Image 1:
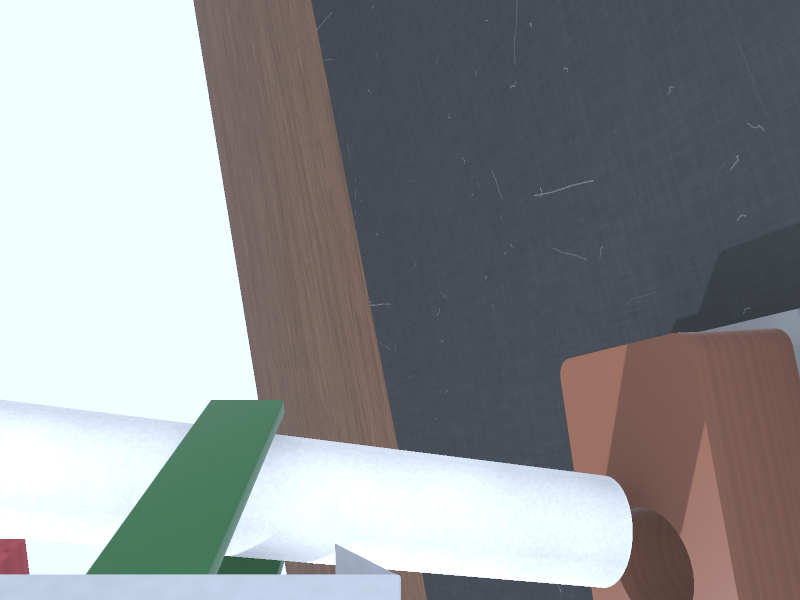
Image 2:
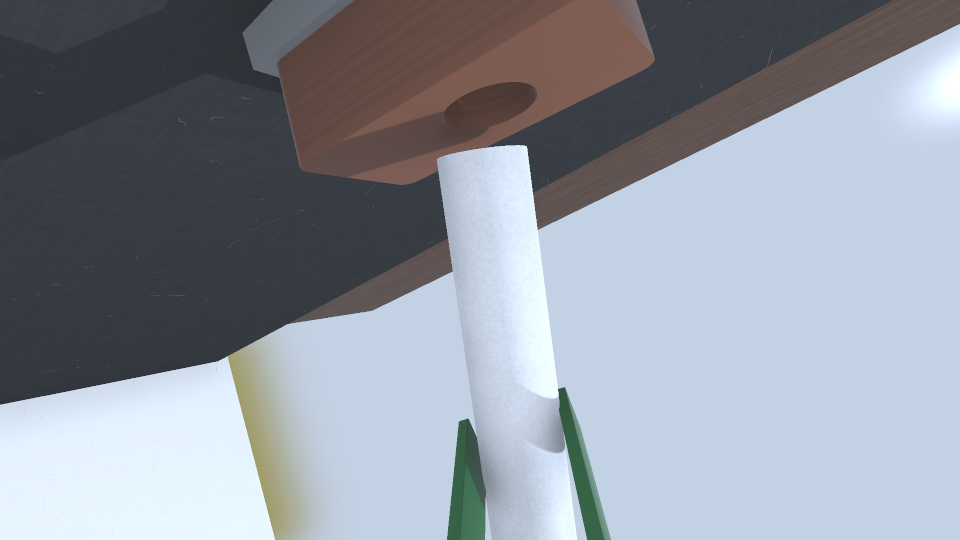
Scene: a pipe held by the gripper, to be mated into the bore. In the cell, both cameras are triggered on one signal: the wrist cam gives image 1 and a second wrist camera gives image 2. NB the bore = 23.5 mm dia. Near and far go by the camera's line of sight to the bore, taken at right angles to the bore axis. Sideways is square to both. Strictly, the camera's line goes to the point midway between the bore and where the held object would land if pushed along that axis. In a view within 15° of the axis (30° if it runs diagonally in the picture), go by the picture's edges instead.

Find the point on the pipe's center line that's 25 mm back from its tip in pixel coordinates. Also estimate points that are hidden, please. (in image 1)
(493,518)
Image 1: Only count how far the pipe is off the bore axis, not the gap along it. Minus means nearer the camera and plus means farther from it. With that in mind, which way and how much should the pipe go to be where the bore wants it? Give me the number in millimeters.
-2.8 mm
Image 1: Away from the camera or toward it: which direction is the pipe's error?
Away from the camera.
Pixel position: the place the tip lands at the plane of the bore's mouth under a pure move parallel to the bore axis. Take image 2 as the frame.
(473,124)
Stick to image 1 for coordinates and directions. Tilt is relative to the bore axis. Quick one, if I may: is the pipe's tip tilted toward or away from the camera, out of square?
Toward
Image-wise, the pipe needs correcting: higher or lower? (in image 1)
Lower
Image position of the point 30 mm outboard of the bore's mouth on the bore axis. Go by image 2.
(523,227)
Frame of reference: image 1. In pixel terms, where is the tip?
(602,530)
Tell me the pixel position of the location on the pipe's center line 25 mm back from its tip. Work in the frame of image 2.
(495,251)
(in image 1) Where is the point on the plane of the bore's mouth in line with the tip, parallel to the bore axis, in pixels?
(630,525)
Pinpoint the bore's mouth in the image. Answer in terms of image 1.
(651,564)
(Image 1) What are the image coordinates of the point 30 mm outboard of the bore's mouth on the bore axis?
(531,590)
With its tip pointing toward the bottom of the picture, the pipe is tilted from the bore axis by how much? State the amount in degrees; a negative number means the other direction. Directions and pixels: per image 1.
+14
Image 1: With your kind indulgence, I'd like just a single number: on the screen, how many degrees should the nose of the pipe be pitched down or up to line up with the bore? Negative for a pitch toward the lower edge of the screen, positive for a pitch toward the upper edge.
+14°
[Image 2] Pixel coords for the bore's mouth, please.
(489,107)
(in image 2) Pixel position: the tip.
(481,153)
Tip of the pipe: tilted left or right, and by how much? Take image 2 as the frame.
Right by 8°
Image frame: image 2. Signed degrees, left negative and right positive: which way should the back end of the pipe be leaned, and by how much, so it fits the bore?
+8°
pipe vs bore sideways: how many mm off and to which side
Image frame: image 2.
4.9 mm, left
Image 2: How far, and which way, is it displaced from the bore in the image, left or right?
4.9 mm left
